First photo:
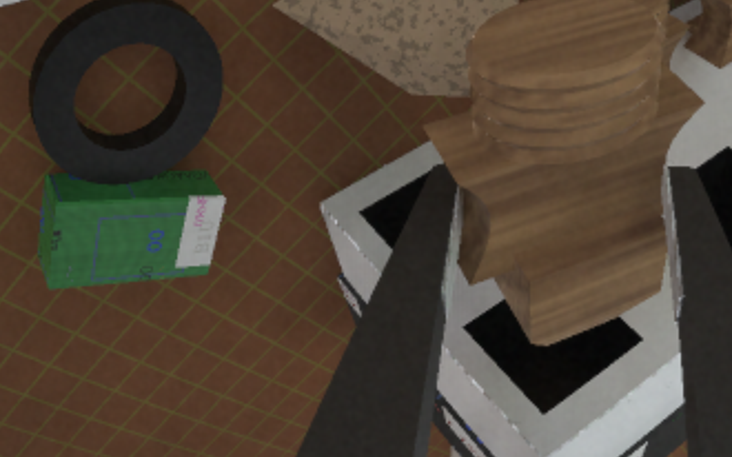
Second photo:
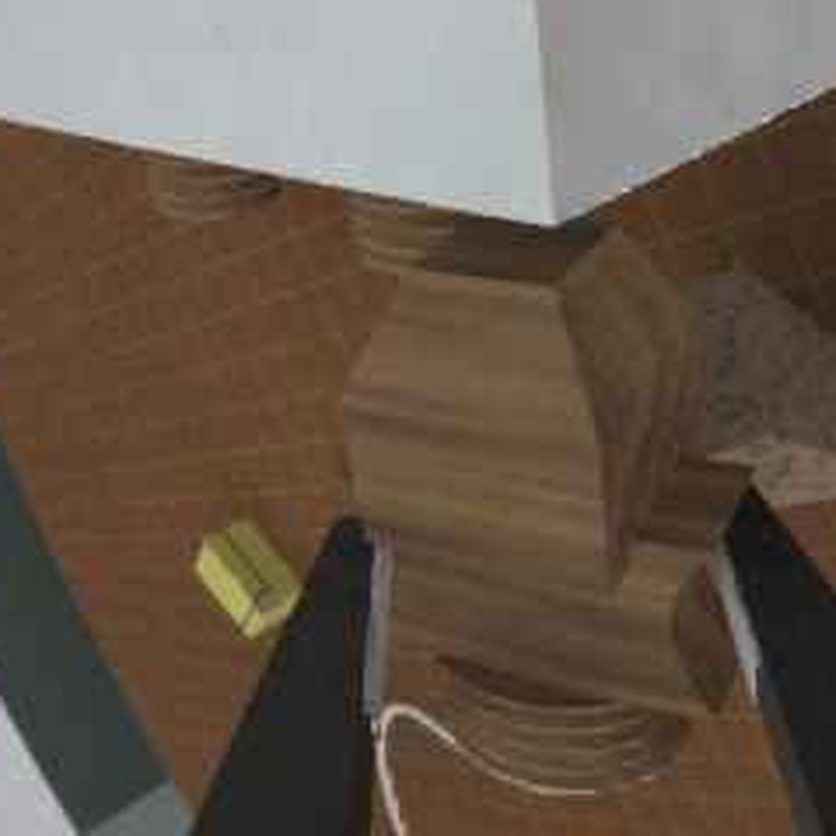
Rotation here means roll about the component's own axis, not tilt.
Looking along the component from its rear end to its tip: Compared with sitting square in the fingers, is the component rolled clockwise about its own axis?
no

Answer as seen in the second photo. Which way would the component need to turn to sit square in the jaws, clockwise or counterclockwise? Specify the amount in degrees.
counterclockwise, 27.7°
